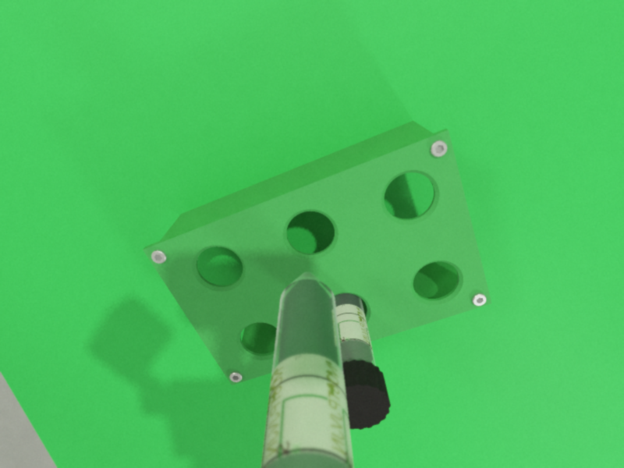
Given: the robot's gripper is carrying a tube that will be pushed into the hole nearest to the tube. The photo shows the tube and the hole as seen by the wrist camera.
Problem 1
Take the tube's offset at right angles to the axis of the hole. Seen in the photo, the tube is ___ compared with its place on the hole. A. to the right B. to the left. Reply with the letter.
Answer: B

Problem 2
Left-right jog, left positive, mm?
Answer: -1.3 mm

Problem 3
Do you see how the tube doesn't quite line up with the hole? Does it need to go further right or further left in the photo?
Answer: It needs to go further right.
